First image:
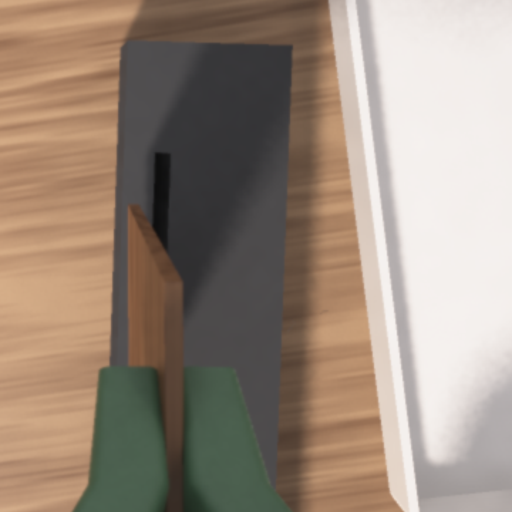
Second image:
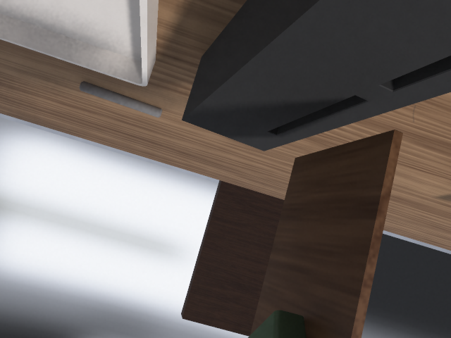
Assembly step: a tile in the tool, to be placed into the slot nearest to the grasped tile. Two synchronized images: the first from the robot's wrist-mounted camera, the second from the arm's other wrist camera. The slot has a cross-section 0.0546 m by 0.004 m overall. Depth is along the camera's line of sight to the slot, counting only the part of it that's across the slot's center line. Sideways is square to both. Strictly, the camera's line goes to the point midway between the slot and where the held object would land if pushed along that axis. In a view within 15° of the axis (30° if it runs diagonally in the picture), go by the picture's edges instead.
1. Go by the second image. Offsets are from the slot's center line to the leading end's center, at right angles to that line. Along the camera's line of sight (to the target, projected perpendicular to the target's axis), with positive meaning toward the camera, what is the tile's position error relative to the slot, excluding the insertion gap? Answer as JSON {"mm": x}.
{"mm": 6.3}
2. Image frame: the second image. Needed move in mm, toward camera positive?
-6.3 mm
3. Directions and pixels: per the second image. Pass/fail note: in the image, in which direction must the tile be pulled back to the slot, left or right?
Left
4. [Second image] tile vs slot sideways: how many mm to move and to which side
11.2 mm, left
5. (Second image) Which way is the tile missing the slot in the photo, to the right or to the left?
It's missing it to the right.
